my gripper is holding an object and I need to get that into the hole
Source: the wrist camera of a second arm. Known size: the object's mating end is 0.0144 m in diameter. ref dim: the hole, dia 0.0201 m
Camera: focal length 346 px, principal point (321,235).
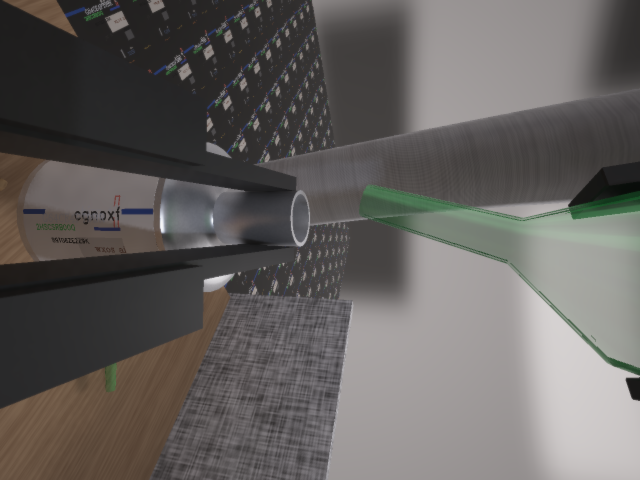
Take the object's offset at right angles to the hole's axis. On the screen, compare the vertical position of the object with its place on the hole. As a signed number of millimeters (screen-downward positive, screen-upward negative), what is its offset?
-6.7 mm
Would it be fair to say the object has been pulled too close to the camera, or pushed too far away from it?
pulled
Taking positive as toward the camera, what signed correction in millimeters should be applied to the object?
-14.9 mm
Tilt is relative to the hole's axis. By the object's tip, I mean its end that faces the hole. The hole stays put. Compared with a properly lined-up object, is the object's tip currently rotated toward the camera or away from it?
The tip is rotated 7° away from the camera.
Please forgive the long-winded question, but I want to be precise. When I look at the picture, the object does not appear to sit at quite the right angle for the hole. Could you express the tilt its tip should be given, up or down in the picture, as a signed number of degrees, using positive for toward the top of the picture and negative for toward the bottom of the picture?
-15°
